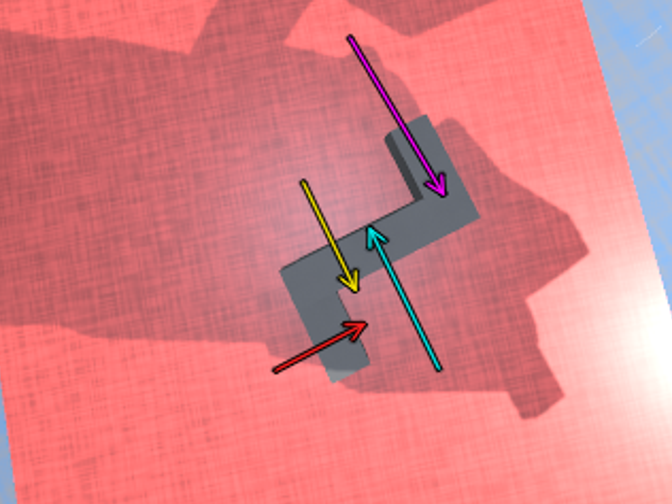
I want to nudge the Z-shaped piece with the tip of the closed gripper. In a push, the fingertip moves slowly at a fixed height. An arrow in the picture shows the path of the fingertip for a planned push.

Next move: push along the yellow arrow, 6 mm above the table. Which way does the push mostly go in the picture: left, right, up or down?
down

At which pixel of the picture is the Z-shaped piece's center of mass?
(377, 243)

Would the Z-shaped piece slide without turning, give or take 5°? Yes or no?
No
